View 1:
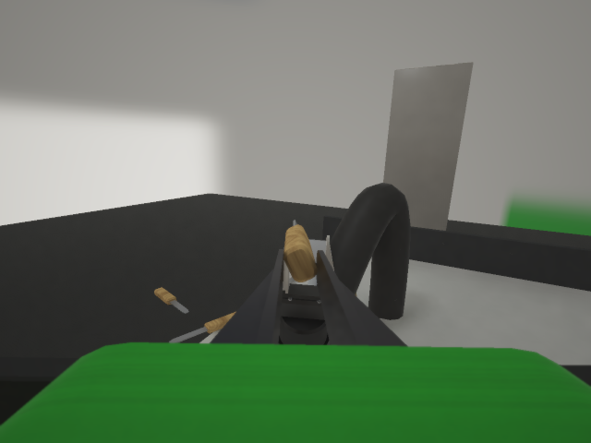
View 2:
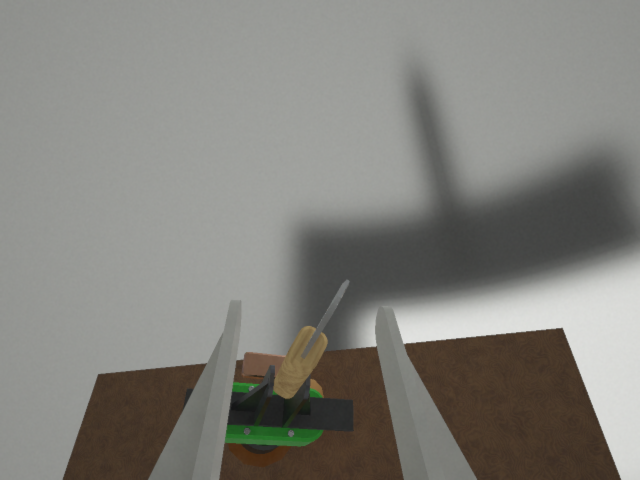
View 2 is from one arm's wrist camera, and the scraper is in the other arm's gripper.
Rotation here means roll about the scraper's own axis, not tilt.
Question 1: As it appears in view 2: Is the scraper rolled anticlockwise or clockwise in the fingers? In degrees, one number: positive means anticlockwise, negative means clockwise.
-26
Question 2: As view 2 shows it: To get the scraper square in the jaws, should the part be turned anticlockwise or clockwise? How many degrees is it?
26 deg anticlockwise
